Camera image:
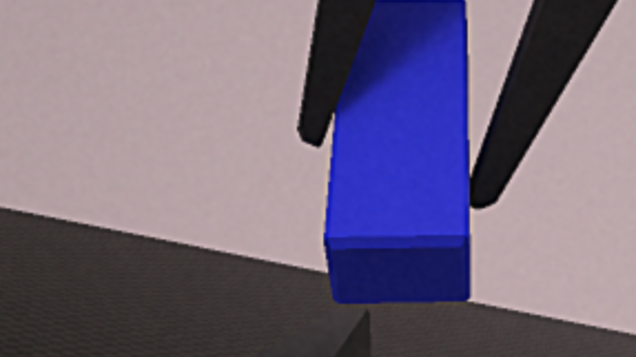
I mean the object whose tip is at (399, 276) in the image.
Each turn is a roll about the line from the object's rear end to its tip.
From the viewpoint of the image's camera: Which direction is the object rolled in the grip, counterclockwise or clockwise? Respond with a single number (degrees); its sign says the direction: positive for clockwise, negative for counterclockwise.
-23.1
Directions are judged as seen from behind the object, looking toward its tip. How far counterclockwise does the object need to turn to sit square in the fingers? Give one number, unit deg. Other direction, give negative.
23.1
